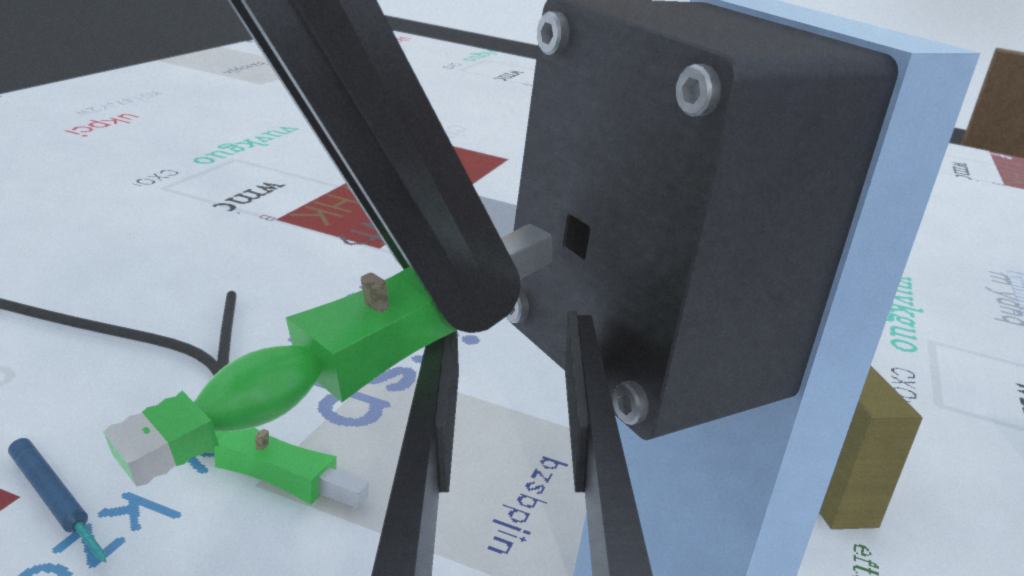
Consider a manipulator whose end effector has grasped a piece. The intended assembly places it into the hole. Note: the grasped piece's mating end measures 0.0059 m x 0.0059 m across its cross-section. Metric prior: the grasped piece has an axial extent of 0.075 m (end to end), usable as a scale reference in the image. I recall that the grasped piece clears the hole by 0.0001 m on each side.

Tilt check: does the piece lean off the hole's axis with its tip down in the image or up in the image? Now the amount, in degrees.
16° up
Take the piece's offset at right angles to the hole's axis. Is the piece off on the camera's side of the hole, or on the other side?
the other side
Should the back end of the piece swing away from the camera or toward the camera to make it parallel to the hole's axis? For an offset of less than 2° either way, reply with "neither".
Away
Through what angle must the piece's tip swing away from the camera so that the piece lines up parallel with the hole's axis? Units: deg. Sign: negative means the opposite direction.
-4
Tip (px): [541, 242]
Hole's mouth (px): [576, 237]
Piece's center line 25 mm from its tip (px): [426, 301]
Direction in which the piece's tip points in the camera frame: [0.74, -0.40, 0.54]
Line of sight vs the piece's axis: 54°
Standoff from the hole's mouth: 3.8 mm
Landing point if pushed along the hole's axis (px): [559, 240]
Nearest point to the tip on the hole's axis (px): [557, 240]
